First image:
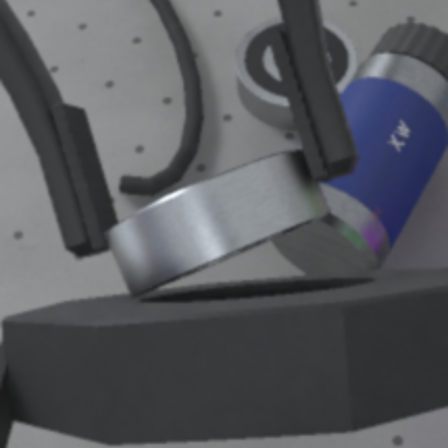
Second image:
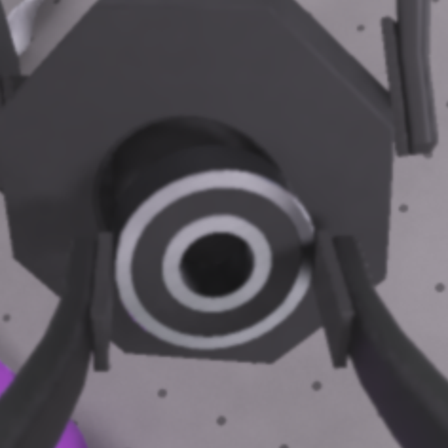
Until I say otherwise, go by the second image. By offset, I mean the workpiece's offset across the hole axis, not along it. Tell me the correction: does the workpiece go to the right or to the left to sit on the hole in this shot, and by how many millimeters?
To the left, 4.2 millimeters
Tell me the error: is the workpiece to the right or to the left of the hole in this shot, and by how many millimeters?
To the right, 4.2 millimeters
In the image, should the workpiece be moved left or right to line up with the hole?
Left
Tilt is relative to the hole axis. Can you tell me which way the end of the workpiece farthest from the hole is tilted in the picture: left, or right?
Right
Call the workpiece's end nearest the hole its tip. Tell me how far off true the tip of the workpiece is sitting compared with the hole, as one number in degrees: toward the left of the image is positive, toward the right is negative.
17°
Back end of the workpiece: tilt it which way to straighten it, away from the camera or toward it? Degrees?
Away from the camera, 6°
